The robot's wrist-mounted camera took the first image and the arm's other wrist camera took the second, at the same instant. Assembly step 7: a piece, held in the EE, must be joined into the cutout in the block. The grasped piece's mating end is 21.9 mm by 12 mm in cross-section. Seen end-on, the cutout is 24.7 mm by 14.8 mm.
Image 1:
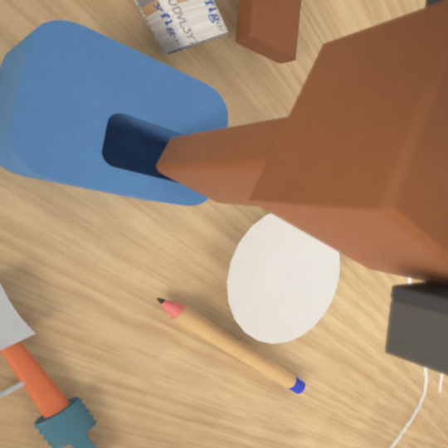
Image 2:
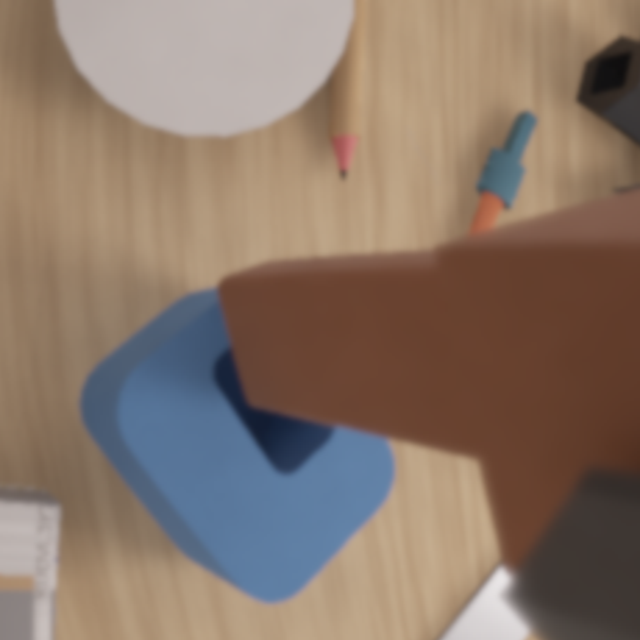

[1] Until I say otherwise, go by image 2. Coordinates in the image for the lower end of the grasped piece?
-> (263, 333)
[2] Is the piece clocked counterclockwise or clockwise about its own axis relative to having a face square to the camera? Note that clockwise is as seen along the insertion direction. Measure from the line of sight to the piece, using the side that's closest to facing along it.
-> Counterclockwise
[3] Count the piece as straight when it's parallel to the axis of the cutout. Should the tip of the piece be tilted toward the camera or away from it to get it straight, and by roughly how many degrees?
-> Away from the camera, 2°
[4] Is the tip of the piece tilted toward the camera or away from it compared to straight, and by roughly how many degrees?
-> Toward the camera, 2°
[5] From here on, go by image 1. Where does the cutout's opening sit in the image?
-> (155, 150)
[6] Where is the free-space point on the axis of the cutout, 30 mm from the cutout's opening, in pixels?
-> (207, 148)
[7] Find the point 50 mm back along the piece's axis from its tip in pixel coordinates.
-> (294, 169)
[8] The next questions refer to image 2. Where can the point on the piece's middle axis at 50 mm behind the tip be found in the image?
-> (462, 350)
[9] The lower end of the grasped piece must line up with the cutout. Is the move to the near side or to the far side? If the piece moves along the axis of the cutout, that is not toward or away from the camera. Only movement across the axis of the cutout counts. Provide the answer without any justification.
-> Far side
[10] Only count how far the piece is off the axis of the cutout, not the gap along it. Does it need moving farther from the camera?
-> Yes.
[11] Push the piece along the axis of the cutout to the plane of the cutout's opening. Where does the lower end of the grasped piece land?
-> (253, 334)
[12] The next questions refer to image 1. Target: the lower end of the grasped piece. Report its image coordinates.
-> (199, 171)
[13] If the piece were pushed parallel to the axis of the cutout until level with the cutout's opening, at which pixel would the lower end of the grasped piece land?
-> (192, 171)
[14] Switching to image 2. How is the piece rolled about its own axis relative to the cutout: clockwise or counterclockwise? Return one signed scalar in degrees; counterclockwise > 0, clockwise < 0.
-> -16
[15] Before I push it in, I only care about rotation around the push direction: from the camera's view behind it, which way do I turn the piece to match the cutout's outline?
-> Counterclockwise
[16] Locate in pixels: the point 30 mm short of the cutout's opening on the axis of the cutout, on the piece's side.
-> (368, 408)
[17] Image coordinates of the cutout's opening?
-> (276, 399)
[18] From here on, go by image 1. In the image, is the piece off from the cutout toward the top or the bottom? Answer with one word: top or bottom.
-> bottom
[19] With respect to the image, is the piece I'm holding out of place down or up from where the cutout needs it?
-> down
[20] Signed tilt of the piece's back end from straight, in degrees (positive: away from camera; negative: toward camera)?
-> -4°
